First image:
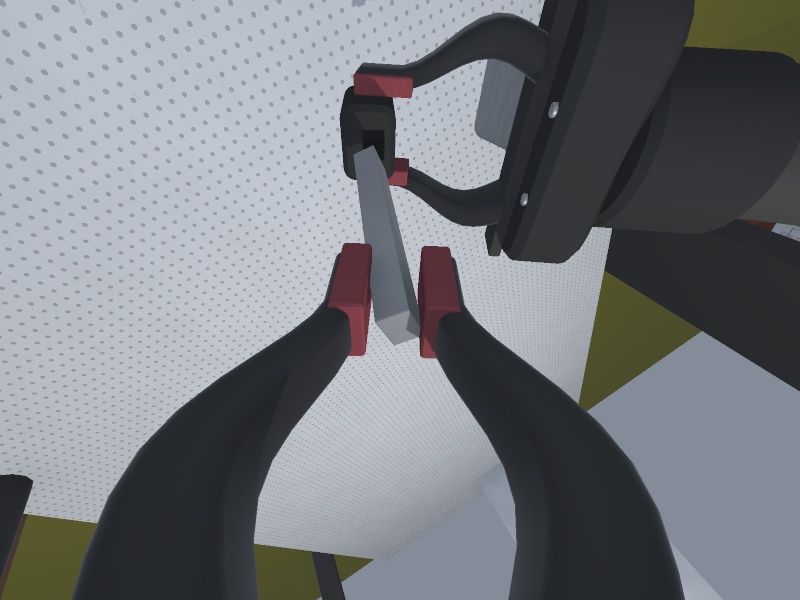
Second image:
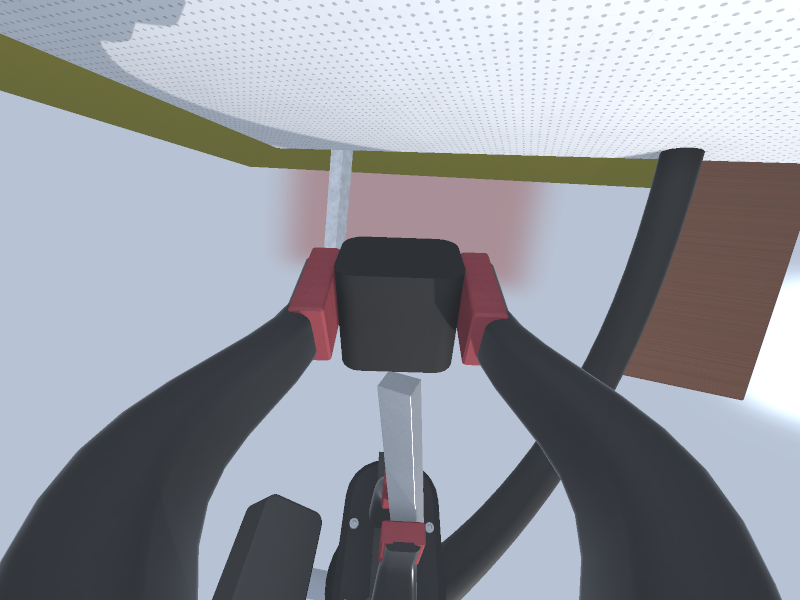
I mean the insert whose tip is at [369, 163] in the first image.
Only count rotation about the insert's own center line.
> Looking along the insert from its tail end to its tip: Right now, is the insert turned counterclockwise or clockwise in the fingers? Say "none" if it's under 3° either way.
Counterclockwise
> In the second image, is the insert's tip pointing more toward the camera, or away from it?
Toward
